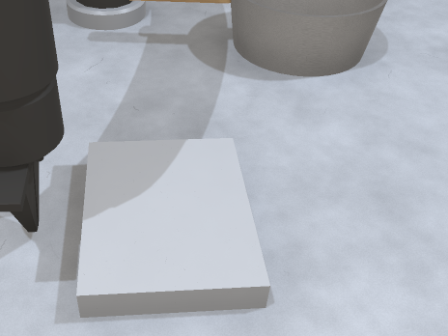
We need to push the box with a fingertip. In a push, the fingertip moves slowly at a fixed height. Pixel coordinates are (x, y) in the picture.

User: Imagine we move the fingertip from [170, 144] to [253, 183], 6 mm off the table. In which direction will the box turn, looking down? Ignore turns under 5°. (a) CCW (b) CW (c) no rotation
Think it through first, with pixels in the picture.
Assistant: In the picture, it goes mostly right.
The center of mass is at [167, 215]. Projected to the push's height, it's at [167, 220].
The push's line passes above the center of mass.
Pushing right, above the center of mass, turns it clockwise.
Answer: b
